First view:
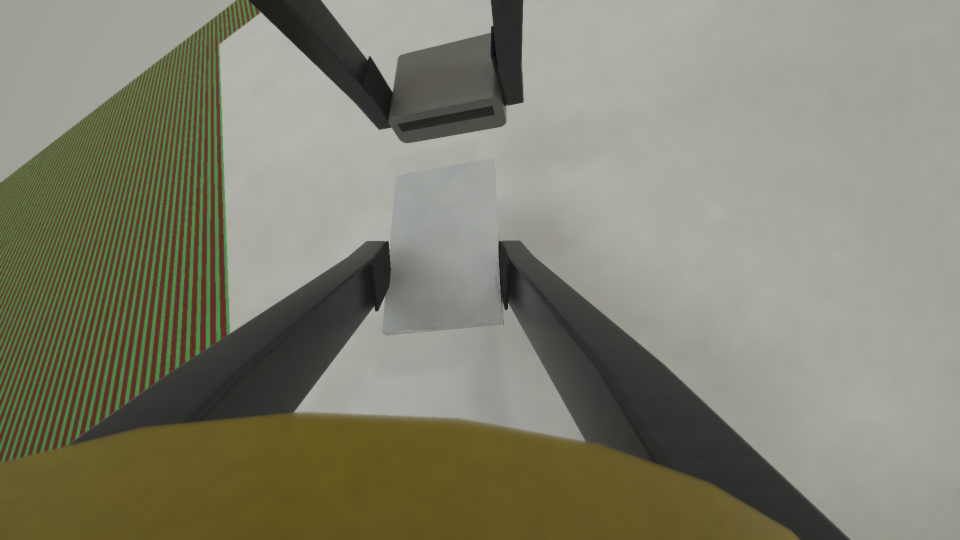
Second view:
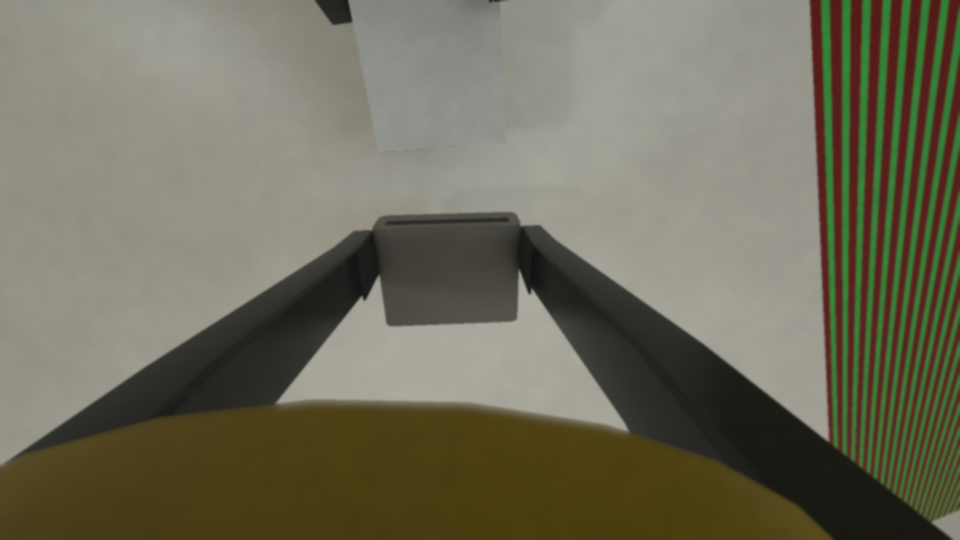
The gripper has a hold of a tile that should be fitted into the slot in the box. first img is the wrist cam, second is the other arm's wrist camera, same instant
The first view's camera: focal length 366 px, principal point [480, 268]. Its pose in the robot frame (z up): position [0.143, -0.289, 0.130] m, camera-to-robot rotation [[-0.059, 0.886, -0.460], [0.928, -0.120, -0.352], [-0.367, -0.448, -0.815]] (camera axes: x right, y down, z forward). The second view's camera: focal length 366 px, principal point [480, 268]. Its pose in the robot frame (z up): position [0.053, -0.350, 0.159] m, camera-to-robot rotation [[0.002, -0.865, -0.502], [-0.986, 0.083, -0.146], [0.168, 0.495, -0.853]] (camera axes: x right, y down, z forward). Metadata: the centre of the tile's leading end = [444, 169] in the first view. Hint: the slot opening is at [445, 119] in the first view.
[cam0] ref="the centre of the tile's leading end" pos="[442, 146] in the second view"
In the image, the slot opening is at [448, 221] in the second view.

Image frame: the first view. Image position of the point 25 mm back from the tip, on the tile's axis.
[443, 214]
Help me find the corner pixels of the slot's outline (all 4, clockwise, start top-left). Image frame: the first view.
[397, 124], [492, 105], [495, 114], [402, 132]
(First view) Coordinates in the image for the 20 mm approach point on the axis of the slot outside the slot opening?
[442, 152]
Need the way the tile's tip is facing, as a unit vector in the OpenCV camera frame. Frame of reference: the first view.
[-0.03, -0.90, 0.43]
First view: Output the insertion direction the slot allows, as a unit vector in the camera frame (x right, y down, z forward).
[0.02, -0.93, 0.38]
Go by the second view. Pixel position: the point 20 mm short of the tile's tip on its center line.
[435, 87]
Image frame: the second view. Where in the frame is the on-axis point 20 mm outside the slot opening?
[445, 170]
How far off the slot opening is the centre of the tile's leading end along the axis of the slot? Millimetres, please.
28 mm
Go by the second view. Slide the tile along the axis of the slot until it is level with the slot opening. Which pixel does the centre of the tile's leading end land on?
[446, 219]
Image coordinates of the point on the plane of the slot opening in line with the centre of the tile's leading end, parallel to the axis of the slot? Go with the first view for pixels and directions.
[447, 122]
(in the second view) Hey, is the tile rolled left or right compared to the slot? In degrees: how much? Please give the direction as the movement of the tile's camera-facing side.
2° left
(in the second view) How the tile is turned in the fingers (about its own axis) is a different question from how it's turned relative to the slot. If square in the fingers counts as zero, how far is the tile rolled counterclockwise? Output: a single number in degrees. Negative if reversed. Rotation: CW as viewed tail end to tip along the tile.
16
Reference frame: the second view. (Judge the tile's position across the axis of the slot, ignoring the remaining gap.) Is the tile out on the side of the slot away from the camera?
Yes
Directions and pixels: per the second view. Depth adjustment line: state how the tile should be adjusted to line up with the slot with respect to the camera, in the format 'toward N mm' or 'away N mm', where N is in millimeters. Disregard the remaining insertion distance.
toward 2 mm
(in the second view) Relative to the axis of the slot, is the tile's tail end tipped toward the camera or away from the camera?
toward
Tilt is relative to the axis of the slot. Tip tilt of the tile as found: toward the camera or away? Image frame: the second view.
As found, the tip is tilted 2° away from the camera.
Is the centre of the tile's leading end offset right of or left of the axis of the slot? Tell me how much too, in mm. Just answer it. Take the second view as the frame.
1 mm left
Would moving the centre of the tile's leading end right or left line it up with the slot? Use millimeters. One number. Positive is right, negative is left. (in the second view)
1
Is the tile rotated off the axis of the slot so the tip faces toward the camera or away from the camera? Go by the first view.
away
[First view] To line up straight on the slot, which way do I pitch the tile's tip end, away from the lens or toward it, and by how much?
Toward the lens, 4°
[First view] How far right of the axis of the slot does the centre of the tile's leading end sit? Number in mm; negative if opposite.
1
